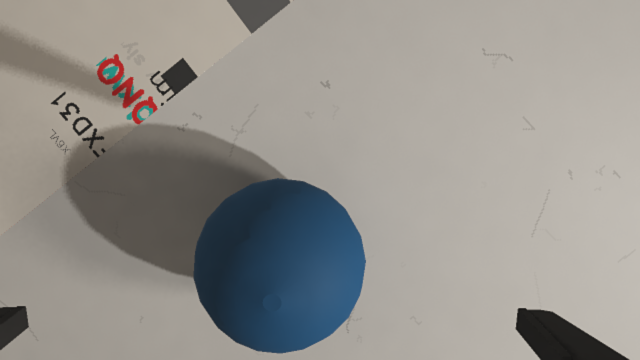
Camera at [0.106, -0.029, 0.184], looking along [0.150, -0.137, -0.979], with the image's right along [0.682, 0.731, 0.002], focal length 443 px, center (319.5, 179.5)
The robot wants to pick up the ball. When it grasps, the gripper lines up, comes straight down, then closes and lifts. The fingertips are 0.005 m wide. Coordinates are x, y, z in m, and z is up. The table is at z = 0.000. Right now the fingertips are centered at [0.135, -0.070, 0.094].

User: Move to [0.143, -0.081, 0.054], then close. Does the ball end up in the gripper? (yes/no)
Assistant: no

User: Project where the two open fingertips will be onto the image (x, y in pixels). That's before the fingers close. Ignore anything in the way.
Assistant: [106, 288] and [448, 290]
